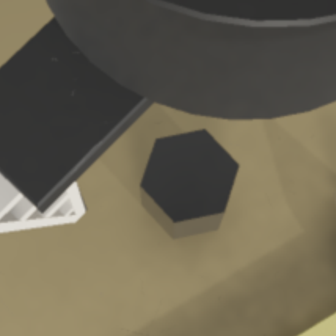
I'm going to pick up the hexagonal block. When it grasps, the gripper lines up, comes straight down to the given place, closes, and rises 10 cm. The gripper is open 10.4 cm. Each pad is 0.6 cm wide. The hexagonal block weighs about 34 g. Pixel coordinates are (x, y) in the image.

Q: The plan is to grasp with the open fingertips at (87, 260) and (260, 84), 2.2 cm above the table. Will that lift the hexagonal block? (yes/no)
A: yes
